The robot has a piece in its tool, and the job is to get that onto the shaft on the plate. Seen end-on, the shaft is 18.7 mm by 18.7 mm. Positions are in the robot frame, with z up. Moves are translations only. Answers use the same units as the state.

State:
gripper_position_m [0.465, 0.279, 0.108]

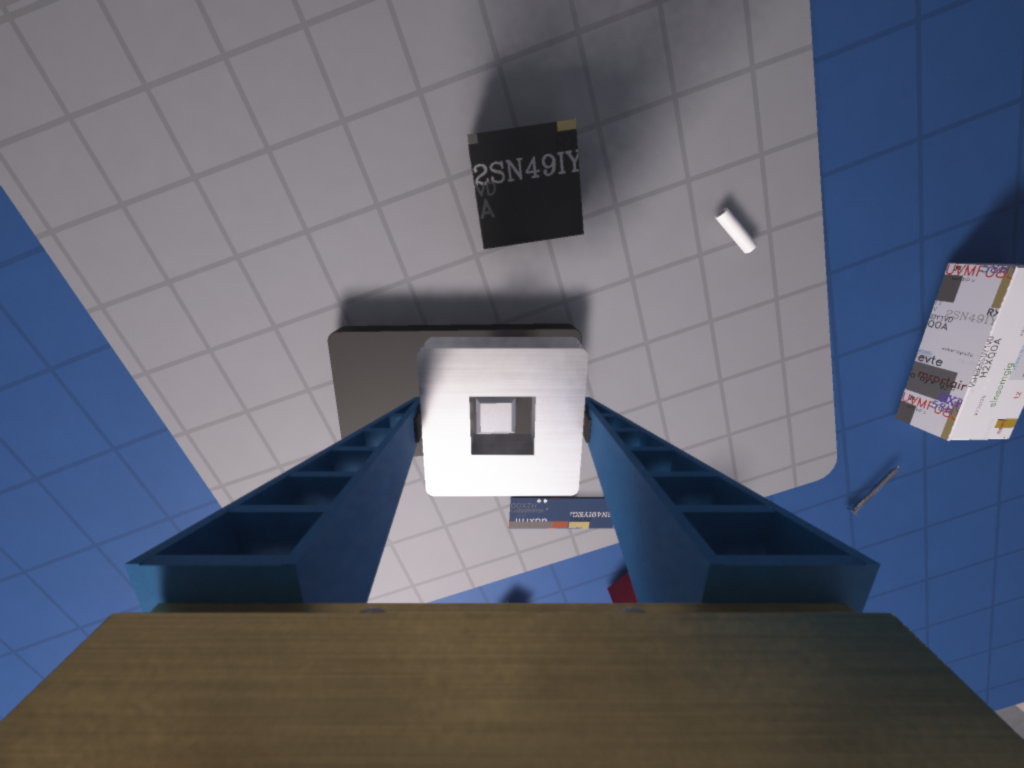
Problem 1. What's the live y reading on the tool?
0.279 m
